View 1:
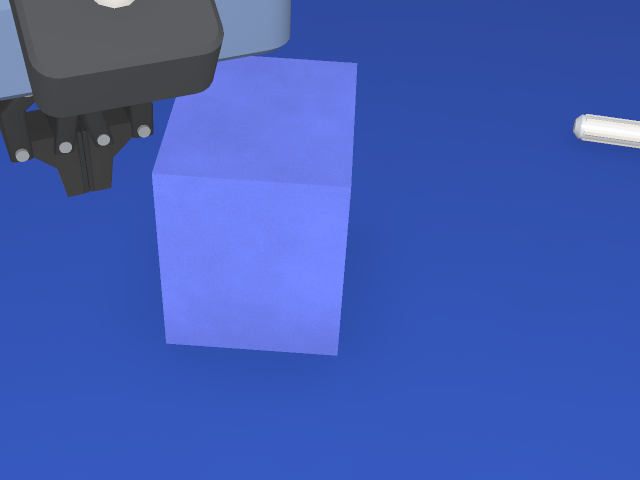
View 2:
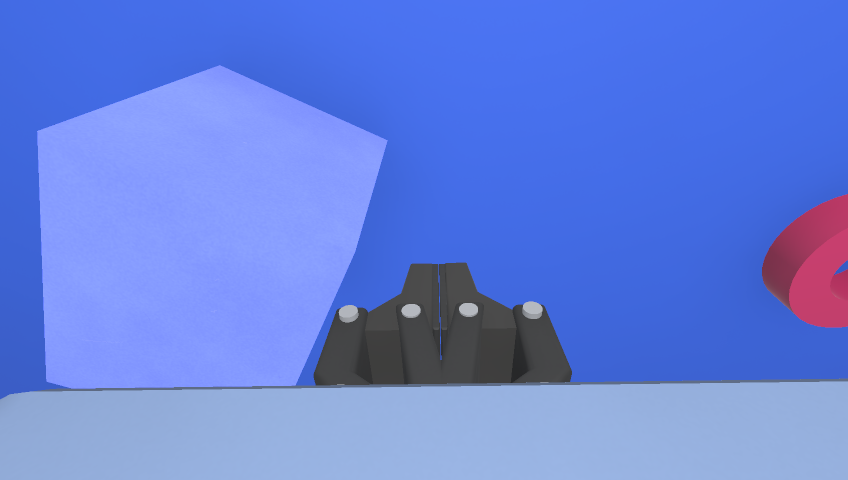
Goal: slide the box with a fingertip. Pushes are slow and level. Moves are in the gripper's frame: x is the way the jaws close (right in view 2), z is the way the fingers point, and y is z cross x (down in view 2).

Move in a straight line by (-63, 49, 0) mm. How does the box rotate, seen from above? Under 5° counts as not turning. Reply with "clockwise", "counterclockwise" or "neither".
clockwise
